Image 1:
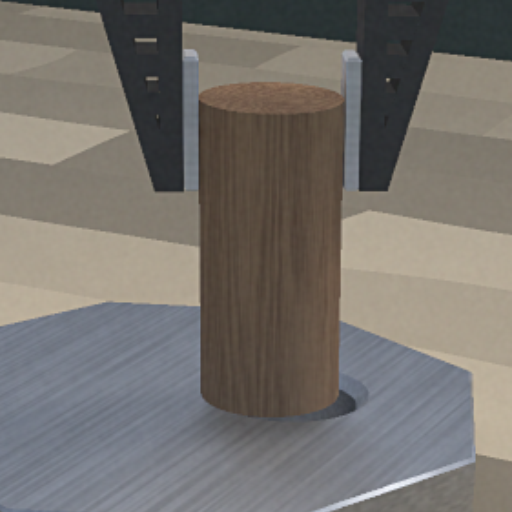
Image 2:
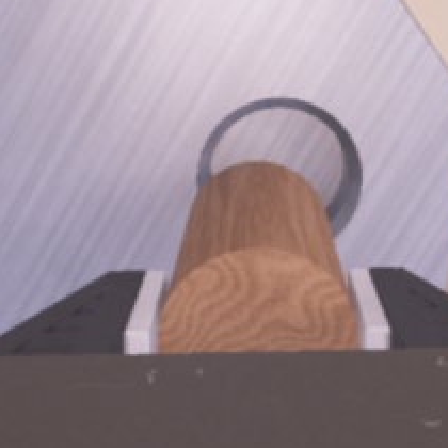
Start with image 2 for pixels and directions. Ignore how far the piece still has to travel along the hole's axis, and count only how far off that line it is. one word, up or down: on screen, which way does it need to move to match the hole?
up
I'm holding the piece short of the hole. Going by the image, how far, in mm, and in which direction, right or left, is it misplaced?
3.6 mm, left
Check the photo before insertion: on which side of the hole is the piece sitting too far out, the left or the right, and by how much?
The left, 3.6 mm
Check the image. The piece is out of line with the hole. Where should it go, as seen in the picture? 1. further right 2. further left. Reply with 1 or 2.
1
